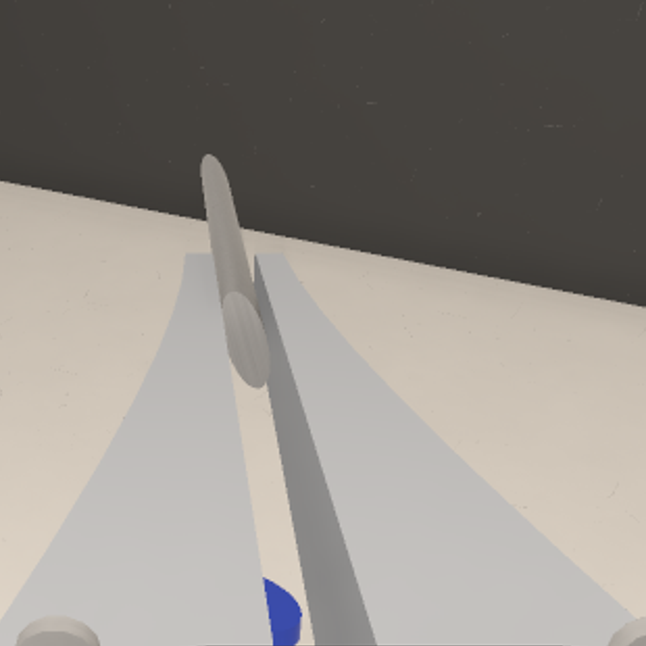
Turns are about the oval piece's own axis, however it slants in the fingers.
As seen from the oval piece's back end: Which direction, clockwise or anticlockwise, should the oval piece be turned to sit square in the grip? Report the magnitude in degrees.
16.5° clockwise
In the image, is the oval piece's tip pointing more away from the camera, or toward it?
away
